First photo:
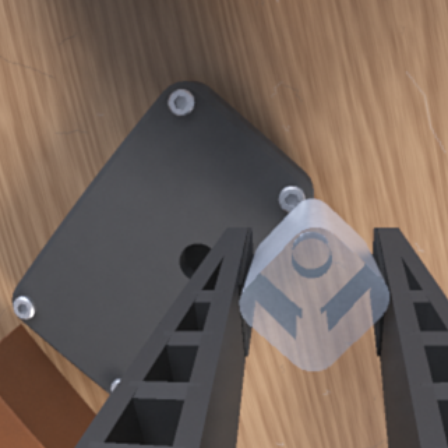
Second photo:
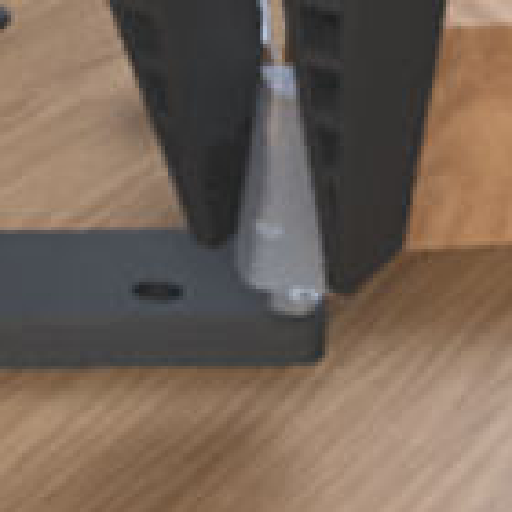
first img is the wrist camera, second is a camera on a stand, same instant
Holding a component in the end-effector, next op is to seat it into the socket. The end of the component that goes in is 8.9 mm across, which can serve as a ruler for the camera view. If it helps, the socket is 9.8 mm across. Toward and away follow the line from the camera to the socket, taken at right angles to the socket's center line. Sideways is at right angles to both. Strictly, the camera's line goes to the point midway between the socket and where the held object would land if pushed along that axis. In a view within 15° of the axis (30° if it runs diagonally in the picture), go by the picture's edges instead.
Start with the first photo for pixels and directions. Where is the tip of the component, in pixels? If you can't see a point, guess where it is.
[311, 249]

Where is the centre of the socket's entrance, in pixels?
[198, 262]

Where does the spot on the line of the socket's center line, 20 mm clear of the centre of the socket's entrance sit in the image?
[181, 289]

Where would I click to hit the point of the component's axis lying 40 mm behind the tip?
[314, 297]

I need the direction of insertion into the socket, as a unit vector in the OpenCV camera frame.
[0.00, -0.29, 0.96]

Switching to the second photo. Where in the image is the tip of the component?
[288, 305]

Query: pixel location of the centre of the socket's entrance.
[157, 291]

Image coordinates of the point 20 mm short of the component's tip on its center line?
[304, 203]

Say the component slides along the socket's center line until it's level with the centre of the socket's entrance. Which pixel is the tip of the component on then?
[286, 326]

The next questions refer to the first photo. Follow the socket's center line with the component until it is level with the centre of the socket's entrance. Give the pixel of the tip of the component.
[311, 245]

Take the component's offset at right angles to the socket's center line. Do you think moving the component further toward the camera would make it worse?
Yes

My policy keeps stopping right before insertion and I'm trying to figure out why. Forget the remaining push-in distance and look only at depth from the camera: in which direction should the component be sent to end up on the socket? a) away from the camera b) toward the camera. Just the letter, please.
a

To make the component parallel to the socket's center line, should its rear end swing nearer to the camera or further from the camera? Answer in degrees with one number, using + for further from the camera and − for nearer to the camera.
4

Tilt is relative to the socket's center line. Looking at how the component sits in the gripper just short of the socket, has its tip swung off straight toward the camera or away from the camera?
Its tip has swung 4° away from the camera.

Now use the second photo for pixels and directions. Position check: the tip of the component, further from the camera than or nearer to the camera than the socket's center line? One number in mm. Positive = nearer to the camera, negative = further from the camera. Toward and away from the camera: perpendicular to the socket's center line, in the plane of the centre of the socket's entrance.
12

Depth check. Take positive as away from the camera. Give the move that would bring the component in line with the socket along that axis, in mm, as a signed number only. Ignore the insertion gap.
+12
